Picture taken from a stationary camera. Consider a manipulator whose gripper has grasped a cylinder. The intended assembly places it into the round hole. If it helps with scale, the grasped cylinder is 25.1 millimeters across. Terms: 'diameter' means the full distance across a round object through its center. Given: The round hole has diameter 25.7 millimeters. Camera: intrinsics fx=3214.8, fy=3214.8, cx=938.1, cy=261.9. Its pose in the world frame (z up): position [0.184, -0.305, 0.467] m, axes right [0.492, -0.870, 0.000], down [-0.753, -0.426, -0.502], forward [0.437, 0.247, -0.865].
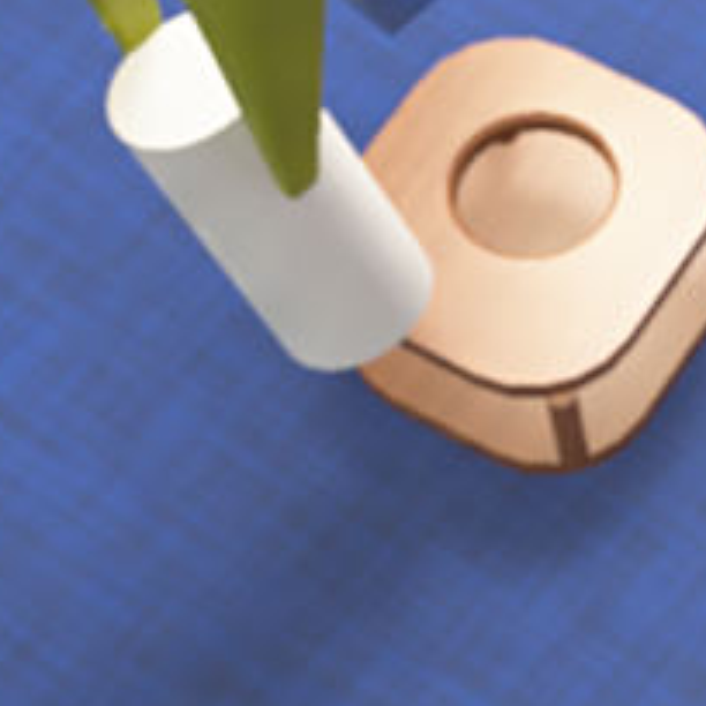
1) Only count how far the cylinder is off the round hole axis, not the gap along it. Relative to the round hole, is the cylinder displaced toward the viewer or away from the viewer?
Toward the viewer
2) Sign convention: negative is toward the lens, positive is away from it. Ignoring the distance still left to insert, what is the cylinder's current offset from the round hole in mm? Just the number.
-20
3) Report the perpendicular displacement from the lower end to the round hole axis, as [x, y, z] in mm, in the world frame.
[35.9, -7.1, 0.0]
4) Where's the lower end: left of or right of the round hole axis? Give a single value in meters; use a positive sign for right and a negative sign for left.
-0.031
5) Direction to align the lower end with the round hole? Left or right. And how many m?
0.031 m right
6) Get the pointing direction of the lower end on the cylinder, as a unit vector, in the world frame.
[0.03, -0.32, -0.95]
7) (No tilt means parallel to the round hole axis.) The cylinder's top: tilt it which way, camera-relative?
Toward the camera.
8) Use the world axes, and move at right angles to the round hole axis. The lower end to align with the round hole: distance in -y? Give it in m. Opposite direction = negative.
0.007
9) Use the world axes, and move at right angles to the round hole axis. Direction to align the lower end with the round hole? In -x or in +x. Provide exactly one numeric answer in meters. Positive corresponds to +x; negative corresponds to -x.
0.036
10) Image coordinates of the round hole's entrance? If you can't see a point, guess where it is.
[533, 184]
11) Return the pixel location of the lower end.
[356, 301]
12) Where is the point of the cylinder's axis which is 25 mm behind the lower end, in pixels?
[282, 201]
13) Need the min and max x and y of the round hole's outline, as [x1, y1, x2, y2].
[452, 117, 613, 253]
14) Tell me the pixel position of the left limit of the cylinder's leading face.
[281, 334]
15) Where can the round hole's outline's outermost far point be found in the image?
[515, 119]
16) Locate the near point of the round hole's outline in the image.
[552, 251]
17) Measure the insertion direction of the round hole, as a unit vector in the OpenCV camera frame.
[0.00, 0.50, 0.86]
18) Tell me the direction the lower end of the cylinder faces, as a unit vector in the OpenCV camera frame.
[0.29, 0.59, 0.75]
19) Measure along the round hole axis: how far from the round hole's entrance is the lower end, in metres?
0.011 m
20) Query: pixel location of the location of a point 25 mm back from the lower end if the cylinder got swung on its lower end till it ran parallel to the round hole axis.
[329, 216]
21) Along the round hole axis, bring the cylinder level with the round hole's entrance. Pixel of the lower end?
[367, 337]
